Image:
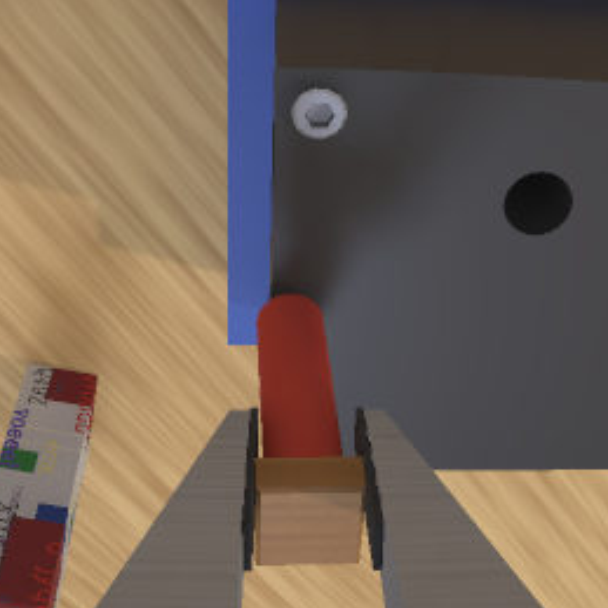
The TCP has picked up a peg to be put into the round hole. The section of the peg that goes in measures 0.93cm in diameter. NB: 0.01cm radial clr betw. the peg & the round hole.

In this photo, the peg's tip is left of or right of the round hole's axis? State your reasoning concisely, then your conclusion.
Tip at (289, 323), round hole at (538, 204)
Gap along the axis ≈ 2.1 mm
Pushed straight in, it lands at (289, 314)
Its miss has a component of 268.2 px left
Scale that way ≈ 7.31 px/mm
Offset = 268.2 / 7.31 = 36.7 mm
=> left
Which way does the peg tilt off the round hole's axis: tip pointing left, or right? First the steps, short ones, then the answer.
Tip at (289, 323)
30 mm back along its center line: (303, 461)
If it were straight, that would be at (293, 463)
The difference has a component of 10.5 px right
At about 8.58 px/mm, that's 10.5 / 8.58 = 1.2 mm
Its tail end leans asin(1.2 / 30) = 2° that way, so its tip points left
=> left
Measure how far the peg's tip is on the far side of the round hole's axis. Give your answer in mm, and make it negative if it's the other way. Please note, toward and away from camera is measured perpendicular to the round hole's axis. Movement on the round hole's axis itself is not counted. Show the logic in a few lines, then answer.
Tip at (289, 323), round hole at (538, 204)
Gap along the axis ≈ 2.1 mm
Pushed straight in, it lands at (289, 314)
Its miss has a component of 54.8 px away from the camera
Scale that way ≈ 6.34 px/mm
Offset = 54.8 / 6.34 = 8.6 mm
=> 8.6
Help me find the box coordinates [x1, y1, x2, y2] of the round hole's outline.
[503, 172, 572, 235]
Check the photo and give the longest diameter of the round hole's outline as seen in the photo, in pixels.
70
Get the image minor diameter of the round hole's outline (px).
61
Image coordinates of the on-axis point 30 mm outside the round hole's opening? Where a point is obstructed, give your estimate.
(594, 325)
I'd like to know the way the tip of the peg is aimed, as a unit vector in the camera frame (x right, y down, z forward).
[-0.05, -0.54, 0.84]
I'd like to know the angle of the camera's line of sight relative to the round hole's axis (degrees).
30
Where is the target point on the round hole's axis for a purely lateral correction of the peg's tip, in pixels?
(541, 211)
